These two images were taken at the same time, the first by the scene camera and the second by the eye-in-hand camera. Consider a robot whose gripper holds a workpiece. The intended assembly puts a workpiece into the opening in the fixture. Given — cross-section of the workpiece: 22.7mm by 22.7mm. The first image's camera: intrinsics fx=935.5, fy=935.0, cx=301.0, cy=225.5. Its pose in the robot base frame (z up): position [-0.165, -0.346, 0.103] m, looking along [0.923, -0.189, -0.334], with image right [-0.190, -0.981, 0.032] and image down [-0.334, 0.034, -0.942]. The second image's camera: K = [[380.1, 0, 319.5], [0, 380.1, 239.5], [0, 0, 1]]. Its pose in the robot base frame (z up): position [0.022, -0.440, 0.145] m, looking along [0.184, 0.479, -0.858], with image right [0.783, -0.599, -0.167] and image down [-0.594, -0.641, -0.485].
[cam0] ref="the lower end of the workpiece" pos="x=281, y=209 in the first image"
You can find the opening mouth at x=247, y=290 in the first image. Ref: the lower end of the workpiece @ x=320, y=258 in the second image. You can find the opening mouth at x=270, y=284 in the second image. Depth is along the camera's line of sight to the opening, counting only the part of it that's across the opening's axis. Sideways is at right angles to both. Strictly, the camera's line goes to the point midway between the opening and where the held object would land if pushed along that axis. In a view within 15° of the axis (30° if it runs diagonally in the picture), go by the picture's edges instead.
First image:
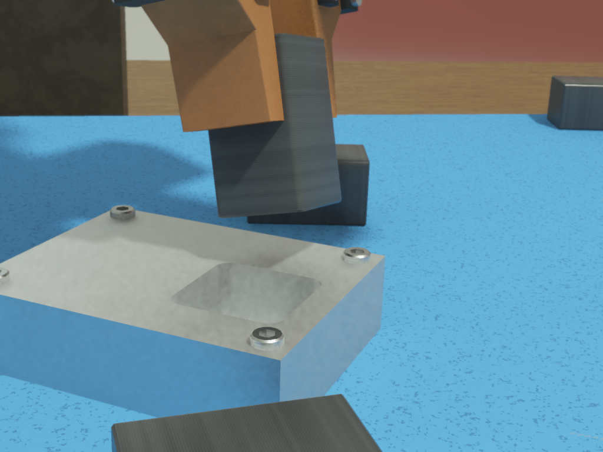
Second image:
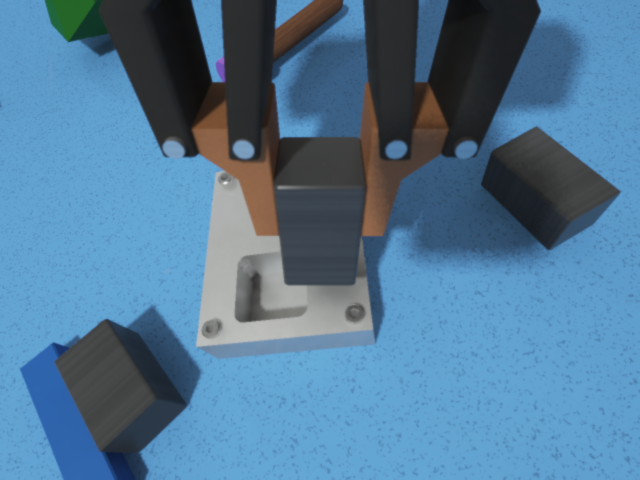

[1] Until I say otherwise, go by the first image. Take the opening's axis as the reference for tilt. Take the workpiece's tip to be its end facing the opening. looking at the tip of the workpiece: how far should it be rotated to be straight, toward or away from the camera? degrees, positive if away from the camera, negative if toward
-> +15°

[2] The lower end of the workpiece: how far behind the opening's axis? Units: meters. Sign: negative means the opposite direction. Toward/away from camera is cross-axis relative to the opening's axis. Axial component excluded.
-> 0.019

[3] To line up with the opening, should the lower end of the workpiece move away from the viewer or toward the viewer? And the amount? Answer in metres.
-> Toward, 0.019 m

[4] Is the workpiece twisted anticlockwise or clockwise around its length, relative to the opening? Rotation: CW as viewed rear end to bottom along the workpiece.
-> Clockwise

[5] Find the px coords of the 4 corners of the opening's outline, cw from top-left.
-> x=164, y=301, x=223, y=260, x=326, y=280, x=276, y=326

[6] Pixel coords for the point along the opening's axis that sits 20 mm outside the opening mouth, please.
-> x=248, y=205

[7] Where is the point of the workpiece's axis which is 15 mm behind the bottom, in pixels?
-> x=274, y=146

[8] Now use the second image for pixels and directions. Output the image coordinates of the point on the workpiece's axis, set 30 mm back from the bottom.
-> x=320, y=188

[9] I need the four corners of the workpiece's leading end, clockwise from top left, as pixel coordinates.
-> x=289, y=235, x=350, y=235, x=354, y=285, x=285, y=285

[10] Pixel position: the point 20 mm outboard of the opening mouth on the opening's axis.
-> x=253, y=260

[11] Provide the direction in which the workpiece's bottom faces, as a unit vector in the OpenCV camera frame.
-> [0.00, 0.69, 0.73]

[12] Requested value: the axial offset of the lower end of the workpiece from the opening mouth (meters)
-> 0.013 m

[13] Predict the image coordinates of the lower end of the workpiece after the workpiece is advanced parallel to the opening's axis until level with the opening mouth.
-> x=325, y=274

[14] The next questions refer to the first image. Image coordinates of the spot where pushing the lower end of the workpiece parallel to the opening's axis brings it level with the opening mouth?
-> x=280, y=259

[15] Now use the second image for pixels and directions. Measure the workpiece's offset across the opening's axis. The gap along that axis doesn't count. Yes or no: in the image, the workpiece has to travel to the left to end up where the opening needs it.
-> Yes

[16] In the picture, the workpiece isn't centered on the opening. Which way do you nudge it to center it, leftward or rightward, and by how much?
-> Leftward, 19 mm

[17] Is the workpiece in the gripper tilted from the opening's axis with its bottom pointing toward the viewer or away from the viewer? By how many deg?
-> Toward, 8°
